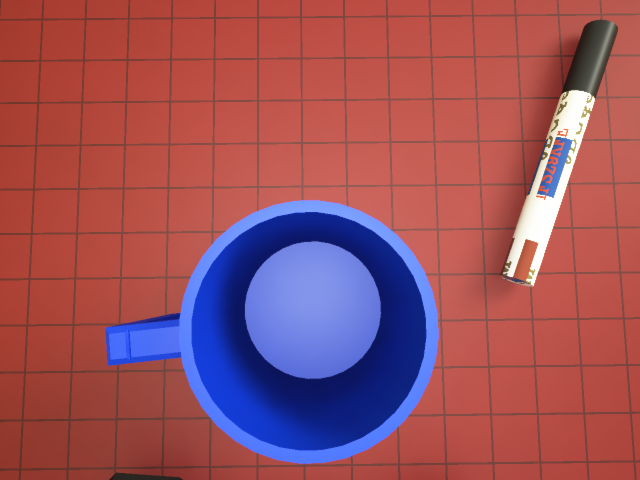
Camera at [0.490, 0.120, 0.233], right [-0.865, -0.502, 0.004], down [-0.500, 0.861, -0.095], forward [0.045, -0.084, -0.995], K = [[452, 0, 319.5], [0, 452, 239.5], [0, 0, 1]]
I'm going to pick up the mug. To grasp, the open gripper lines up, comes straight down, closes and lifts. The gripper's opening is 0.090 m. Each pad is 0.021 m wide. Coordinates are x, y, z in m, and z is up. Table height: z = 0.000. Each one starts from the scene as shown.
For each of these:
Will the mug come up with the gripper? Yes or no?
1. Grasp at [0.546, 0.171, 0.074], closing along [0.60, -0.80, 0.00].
Yes
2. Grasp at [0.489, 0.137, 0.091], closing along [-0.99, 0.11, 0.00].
Yes
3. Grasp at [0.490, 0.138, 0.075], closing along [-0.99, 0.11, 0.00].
Yes
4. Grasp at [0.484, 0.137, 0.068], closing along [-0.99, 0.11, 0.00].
Yes
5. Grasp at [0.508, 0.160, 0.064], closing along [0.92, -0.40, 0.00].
Yes
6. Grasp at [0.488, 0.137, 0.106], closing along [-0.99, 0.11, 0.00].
No
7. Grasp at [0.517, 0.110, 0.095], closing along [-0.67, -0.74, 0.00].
No
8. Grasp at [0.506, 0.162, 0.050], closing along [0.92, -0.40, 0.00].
Yes
